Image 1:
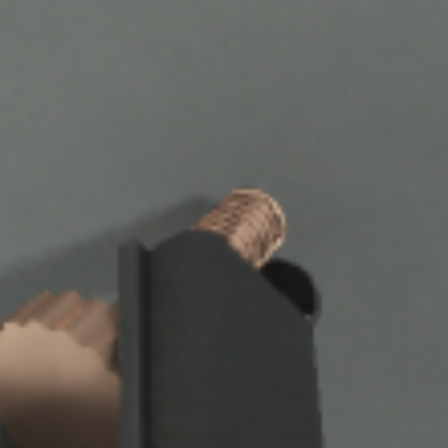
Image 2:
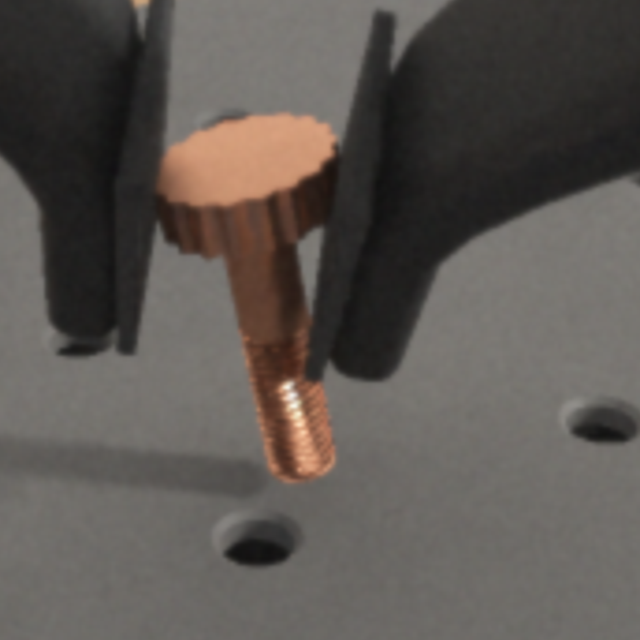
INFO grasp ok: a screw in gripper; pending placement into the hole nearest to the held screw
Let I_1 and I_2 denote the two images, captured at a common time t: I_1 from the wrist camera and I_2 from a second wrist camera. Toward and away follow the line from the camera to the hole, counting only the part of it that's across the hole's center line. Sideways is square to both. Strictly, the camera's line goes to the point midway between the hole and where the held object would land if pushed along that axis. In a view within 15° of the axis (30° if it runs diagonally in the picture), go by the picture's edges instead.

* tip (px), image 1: (255, 219)
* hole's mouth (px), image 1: (276, 299)
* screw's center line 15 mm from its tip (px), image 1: (157, 312)
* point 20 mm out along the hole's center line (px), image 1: (189, 414)
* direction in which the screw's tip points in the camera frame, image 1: [0.58, -0.59, 0.57]
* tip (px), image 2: (302, 463)
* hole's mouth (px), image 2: (257, 537)
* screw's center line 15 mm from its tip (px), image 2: (272, 313)
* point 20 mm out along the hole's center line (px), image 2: (263, 329)
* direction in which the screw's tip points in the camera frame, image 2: [0.23, 0.72, 0.66]
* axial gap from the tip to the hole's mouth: 2 mm
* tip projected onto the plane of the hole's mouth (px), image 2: (301, 485)
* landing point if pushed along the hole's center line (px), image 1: (265, 207)
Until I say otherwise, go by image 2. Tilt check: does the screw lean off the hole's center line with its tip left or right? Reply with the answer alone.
right
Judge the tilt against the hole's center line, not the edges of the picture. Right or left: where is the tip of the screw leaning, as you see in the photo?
right
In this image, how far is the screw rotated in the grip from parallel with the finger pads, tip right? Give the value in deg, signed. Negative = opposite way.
+19
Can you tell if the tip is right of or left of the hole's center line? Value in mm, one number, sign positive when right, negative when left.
+4
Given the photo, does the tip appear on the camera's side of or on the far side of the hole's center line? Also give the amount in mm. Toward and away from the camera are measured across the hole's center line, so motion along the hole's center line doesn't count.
7 mm to the far side
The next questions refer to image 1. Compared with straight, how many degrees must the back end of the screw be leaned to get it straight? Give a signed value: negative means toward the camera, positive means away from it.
-11°
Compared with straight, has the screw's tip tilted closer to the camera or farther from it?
Closer to the camera.
